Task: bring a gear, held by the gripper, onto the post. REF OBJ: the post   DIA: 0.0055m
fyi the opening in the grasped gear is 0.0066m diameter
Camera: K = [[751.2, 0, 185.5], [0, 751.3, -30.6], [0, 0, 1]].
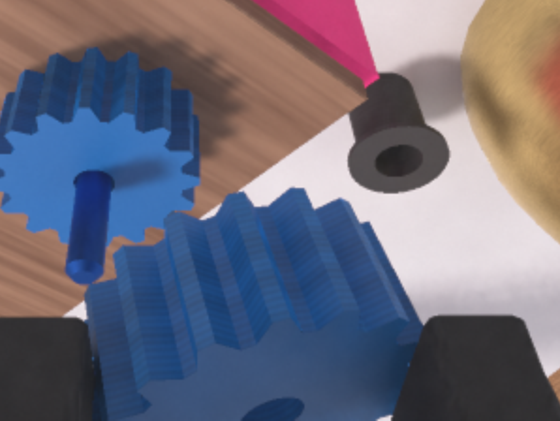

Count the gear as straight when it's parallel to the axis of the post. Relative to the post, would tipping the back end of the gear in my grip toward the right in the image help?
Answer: No
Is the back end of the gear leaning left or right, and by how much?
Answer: Right, 13°
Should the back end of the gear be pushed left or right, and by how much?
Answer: Left, 13°
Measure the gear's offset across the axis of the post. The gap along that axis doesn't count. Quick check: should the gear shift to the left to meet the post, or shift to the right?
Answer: It should shift to the left.
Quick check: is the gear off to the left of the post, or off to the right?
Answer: It's off to the right.
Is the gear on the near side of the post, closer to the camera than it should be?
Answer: Yes
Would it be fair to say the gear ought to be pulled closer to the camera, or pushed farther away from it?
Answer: pushed
